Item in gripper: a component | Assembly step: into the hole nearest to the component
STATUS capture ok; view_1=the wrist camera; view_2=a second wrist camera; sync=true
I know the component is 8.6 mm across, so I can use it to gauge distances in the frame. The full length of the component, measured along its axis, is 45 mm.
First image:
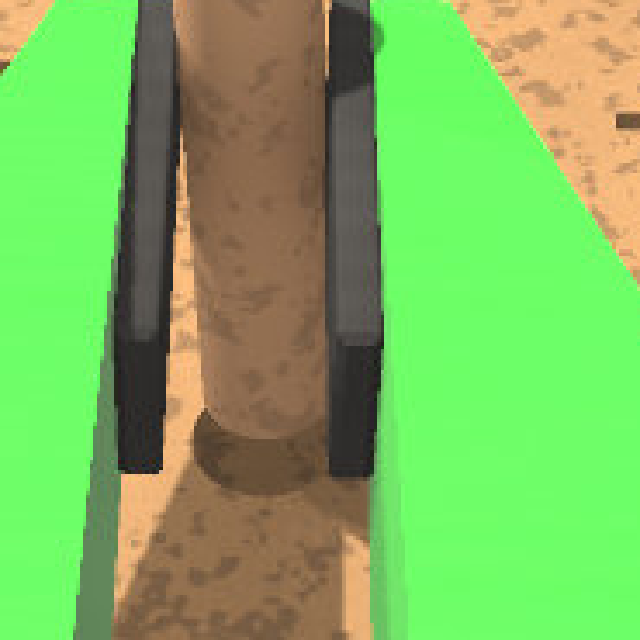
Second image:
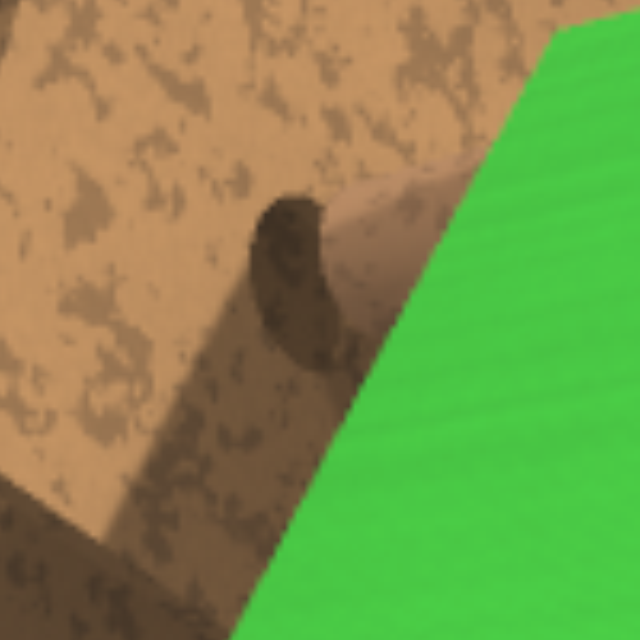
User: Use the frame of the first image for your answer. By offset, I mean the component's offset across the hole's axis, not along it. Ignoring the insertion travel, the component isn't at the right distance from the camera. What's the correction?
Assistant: Bring it closer to the camera.
